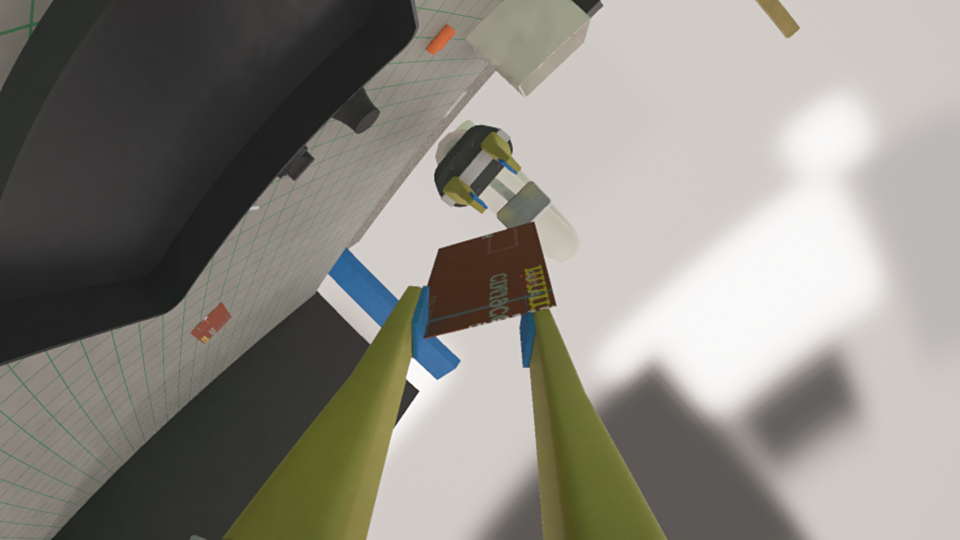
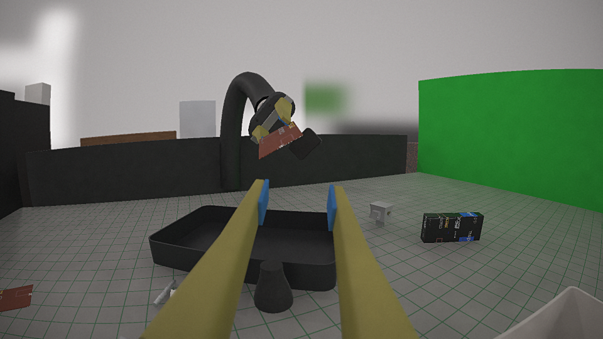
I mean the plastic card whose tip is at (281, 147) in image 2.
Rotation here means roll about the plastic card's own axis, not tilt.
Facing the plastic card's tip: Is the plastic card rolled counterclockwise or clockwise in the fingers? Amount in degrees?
22° clockwise
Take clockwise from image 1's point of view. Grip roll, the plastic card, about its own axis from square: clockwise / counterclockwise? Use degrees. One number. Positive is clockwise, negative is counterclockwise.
-22
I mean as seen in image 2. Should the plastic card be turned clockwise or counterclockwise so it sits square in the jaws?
counterclockwise
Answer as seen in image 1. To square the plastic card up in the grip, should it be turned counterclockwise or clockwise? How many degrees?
22° clockwise
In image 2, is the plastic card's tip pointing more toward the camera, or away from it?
toward
